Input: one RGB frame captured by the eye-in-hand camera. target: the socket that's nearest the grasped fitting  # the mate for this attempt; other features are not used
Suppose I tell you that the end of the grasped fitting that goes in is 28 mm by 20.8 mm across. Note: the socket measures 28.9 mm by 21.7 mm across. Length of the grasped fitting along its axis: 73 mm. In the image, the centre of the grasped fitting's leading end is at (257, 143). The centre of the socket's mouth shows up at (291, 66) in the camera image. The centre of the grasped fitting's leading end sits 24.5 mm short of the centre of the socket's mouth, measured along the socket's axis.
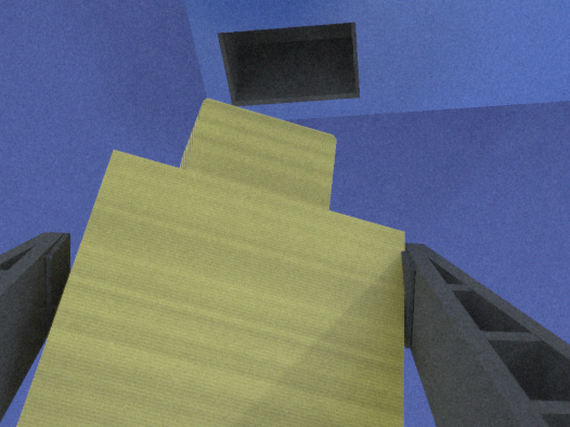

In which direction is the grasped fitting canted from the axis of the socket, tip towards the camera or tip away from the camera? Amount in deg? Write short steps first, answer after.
Tip at (257, 143)
50 mm back along its center line: (216, 370)
If it were straight, that would be at (249, 363)
The difference has a component of 11.2 px away from the camera
At about 2.85 px/mm, that's 11.2 / 2.85 = 3.9 mm
Its rear end leans asin(3.9 / 50) = 4° that way, so its tip points towards the camera
Answer: 4 degrees towards
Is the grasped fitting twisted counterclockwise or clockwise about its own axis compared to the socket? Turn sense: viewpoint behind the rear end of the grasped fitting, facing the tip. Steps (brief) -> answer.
Across its tip, its midline runs from (196, 126) to (317, 161)
Matched to the socket, that would run from (196, 141) to (320, 145)
So it's rolled about 23° clockwise
Answer: Clockwise
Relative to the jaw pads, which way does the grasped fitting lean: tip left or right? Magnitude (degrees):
7 degrees right
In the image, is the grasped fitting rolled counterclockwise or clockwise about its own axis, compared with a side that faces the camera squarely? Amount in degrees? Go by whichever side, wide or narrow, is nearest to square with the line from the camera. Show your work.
Across its tip, its midline runs from (196, 126) to (317, 161)
Square to the camera, that would run from (195, 132) to (320, 155)
So it's rolled about 9° clockwise
Answer: 9 degrees clockwise
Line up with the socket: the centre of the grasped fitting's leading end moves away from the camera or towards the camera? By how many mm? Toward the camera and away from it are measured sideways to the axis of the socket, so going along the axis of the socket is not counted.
0.3 mm away
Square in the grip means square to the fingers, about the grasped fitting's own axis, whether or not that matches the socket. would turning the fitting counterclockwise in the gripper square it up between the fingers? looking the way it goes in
yes
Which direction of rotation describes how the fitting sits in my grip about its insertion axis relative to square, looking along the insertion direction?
Clockwise
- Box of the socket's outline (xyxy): [221, 25, 356, 104]
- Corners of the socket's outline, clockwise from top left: (221, 35), (351, 25), (356, 95), (235, 104)
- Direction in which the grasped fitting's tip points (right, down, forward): [0.14, -0.76, 0.64]
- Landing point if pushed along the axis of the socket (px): (260, 65)
